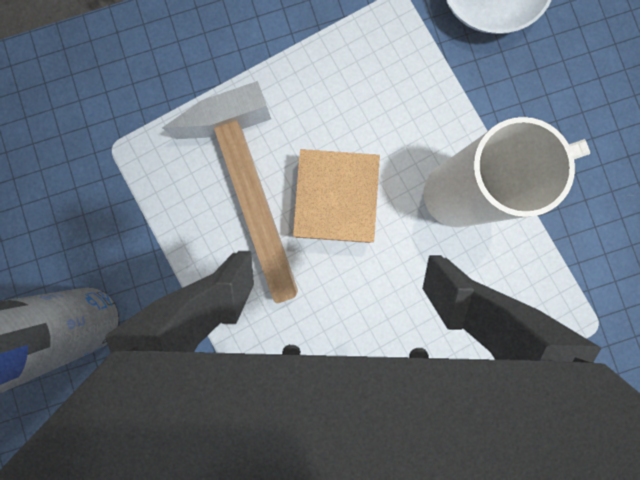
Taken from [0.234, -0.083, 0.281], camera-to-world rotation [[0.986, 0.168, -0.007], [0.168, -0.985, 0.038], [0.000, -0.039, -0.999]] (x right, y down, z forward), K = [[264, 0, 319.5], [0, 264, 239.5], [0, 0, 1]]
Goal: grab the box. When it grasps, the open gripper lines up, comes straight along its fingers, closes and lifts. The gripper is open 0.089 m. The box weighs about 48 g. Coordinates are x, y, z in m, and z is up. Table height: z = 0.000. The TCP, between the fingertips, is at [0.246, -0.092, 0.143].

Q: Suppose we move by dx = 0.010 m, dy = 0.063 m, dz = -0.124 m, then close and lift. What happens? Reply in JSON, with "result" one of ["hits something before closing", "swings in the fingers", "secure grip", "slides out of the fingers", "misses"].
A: {"result": "hits something before closing"}

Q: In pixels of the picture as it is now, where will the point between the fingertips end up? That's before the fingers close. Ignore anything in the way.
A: [350, 199]
